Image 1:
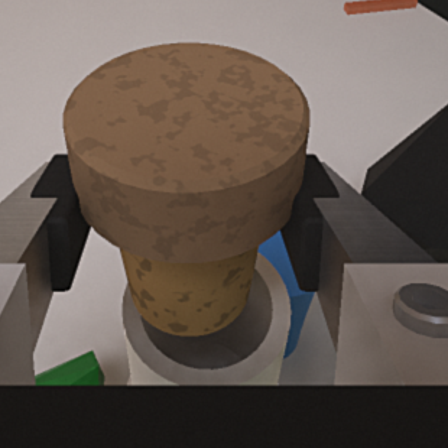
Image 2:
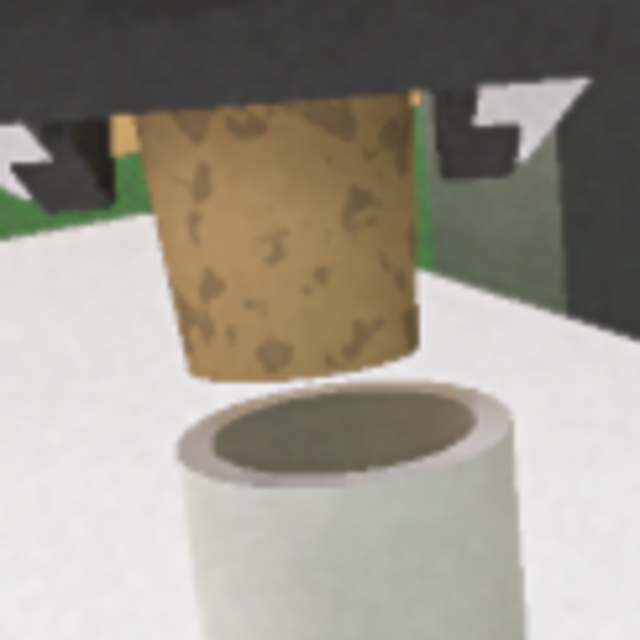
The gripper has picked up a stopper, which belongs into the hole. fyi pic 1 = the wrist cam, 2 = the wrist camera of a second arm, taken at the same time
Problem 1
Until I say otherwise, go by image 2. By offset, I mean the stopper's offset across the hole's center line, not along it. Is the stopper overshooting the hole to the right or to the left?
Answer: left

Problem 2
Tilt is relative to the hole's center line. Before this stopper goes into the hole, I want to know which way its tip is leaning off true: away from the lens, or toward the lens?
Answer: Toward the lens

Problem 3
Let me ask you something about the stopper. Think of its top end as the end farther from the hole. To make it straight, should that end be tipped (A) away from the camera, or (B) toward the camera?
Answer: B

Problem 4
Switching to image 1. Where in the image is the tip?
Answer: (189, 282)

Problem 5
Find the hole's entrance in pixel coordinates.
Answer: (206, 303)

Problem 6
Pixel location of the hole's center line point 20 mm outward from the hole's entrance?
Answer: (208, 236)

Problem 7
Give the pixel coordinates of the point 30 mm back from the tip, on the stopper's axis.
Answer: (187, 150)

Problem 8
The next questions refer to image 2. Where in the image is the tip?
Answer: (303, 357)

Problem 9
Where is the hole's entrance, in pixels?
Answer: (344, 429)

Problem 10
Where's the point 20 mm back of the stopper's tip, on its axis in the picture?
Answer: (277, 131)

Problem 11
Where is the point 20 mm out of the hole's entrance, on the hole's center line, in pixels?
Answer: (321, 212)

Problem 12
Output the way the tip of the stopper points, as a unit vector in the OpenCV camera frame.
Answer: [0.09, 0.96, 0.26]

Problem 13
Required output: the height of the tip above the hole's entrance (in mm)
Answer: 7.1 mm

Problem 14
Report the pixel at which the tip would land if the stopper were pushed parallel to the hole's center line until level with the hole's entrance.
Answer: (312, 433)

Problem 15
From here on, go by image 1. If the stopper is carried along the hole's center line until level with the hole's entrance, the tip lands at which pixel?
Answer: (190, 304)

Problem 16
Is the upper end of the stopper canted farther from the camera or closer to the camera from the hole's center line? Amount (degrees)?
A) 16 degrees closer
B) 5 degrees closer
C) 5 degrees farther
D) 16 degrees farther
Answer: C
